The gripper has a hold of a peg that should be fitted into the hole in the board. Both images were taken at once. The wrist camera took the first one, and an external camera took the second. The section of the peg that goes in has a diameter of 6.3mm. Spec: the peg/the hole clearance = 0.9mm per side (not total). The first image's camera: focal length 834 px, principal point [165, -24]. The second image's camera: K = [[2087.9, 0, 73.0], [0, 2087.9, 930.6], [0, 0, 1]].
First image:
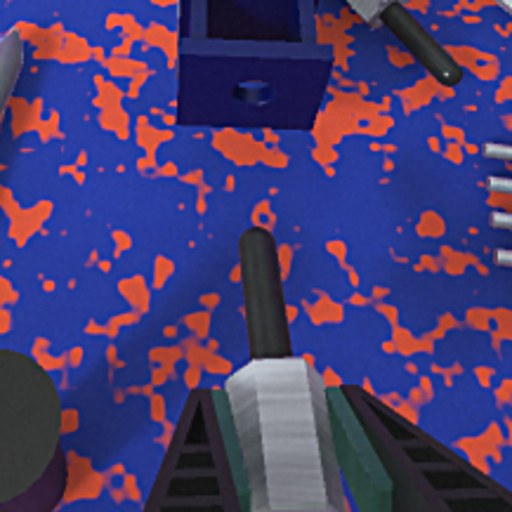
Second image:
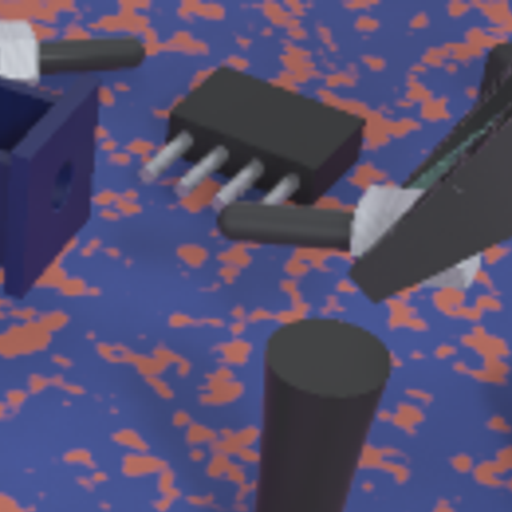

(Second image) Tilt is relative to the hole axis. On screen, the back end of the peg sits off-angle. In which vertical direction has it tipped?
Up
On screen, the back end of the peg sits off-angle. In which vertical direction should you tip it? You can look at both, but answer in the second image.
Down
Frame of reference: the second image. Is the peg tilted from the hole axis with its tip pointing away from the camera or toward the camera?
away
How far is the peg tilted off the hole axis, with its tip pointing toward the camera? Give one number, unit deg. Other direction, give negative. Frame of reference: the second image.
-3.5
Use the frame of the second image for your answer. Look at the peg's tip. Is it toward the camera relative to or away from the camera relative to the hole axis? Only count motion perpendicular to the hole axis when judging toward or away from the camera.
toward
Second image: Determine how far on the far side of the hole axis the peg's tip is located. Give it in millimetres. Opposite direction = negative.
-2.9
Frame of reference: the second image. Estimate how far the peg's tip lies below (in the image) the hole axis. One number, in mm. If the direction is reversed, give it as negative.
-2.5
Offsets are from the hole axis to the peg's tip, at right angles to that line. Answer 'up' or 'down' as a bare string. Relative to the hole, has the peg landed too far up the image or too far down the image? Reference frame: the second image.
up
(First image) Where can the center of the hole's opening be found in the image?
[253, 93]
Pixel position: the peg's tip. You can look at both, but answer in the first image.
[255, 230]
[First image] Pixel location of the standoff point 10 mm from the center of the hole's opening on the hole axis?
[255, 141]
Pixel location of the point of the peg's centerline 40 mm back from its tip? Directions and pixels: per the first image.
[290, 501]
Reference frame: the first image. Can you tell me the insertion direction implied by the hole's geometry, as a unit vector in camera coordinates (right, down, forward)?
[0.04, -0.78, 0.63]
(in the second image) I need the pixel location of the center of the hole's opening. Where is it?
[63, 185]
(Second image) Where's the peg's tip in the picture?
[218, 219]
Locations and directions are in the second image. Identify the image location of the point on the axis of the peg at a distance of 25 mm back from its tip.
[366, 232]
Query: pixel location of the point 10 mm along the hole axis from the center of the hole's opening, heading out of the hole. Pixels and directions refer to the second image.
[117, 203]
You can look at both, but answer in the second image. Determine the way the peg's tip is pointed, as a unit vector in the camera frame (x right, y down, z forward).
[-0.92, -0.20, 0.33]
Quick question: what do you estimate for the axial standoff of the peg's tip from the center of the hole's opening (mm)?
28.3 mm
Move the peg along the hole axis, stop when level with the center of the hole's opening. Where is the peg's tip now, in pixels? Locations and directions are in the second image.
[62, 169]
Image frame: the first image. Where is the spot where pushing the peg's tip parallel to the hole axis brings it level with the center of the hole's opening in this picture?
[250, 83]
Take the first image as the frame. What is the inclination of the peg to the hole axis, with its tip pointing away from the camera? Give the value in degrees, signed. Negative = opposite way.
+11.0
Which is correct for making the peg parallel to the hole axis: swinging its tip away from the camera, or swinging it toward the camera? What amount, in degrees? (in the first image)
toward, 11.0°
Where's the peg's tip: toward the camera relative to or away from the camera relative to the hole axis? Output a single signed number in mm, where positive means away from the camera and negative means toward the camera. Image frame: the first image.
-3.7
